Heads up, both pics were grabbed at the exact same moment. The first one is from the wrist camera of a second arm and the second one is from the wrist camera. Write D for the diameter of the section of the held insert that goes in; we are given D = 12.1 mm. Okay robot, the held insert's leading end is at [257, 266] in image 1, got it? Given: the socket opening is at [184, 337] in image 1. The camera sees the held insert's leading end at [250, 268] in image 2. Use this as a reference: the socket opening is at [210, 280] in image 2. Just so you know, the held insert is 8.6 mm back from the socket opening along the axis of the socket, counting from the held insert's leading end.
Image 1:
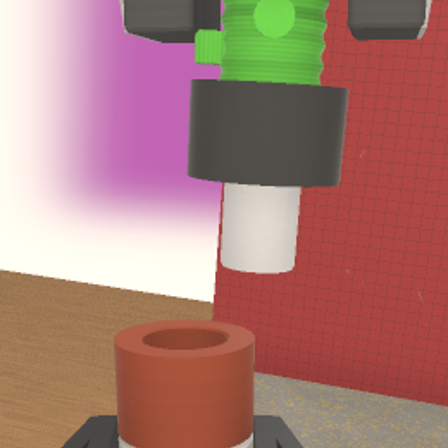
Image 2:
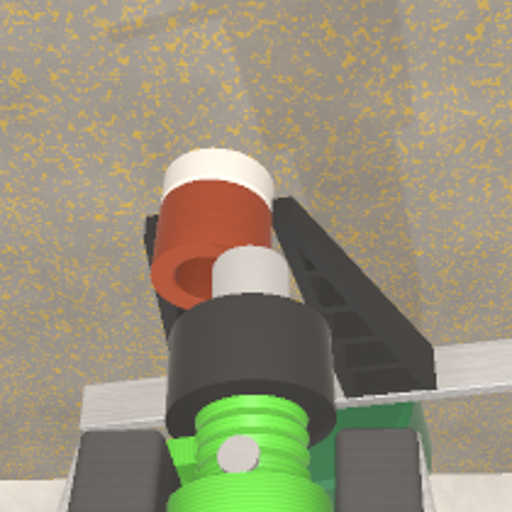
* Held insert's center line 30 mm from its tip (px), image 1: [270, 69]
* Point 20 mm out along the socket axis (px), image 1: [182, 203]
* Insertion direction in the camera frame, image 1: [0.00, 0.95, 0.32]
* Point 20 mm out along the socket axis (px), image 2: [201, 376]
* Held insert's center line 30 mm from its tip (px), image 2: [251, 436]
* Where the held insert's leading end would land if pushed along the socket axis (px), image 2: [253, 228]
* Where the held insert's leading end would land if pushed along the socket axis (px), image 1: [256, 316]
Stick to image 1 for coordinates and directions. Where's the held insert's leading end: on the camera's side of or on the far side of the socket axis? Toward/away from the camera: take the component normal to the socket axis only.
Far side
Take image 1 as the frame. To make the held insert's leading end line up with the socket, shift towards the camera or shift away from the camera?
Towards
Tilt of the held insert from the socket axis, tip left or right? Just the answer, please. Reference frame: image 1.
Left
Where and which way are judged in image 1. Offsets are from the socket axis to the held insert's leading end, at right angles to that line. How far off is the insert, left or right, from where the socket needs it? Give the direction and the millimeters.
11.5 mm right
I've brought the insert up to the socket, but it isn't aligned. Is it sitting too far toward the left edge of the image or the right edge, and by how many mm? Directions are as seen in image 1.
The right edge, 11.5 mm
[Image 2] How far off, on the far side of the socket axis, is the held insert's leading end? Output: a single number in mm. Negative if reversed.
-15.6
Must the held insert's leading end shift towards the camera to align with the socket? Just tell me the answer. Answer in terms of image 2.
No
